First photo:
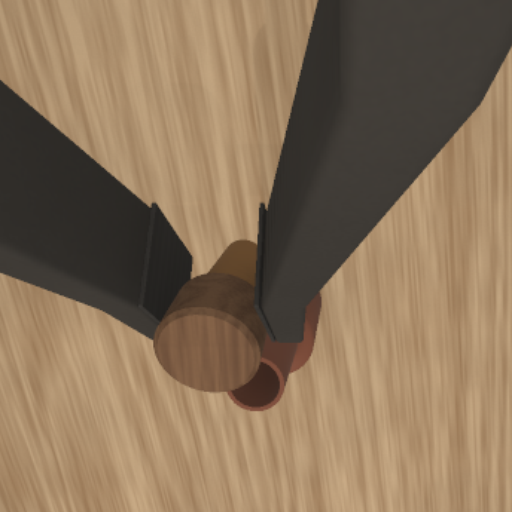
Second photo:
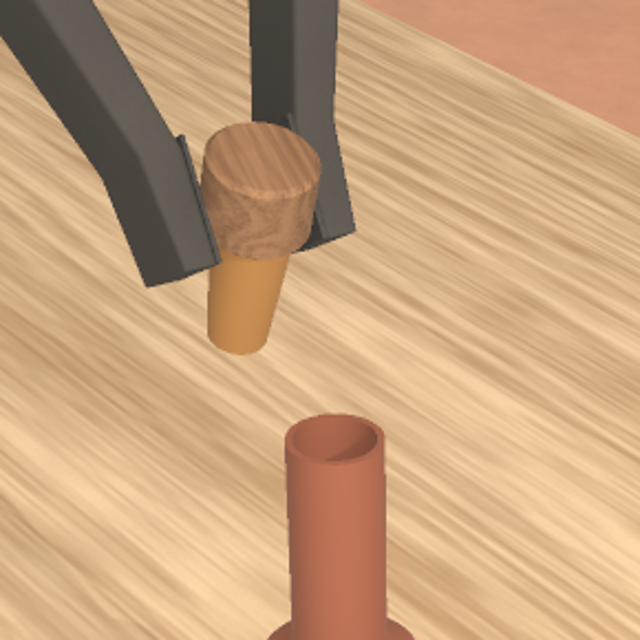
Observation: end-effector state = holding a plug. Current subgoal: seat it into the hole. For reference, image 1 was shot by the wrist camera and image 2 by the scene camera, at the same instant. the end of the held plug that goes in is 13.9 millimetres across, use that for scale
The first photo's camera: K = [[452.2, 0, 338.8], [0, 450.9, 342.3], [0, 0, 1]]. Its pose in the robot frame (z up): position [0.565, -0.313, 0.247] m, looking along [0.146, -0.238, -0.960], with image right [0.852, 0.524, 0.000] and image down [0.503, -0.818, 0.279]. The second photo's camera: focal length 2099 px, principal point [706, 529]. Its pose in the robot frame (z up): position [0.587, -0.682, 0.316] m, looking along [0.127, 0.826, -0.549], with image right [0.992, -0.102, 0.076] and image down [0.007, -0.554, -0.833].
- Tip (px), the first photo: [245, 259]
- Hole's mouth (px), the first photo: [254, 384]
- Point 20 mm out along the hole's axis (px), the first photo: [240, 413]
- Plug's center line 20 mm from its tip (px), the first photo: [230, 296]
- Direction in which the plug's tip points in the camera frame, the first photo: [0.00, -0.57, 0.82]
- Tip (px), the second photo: [237, 333]
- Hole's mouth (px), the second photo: [335, 438]
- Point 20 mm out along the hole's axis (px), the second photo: [332, 336]
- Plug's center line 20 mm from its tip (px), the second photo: [249, 253]
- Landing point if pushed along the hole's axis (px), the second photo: [238, 350]
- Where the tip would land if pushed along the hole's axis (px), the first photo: [248, 258]
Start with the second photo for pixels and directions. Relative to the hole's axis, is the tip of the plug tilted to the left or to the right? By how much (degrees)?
8 degrees left
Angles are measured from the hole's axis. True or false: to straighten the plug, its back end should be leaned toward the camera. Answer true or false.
false
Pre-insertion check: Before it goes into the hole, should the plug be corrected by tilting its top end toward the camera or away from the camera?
Its top end should be tilted 17° away from the camera.
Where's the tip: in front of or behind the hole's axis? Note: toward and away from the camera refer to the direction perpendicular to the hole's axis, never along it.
Behind
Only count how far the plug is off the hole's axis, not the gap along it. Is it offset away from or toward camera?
Away
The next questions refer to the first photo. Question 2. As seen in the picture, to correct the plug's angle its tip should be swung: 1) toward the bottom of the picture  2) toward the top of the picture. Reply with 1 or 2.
1
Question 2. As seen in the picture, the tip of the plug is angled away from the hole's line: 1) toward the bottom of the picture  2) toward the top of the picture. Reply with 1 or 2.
2
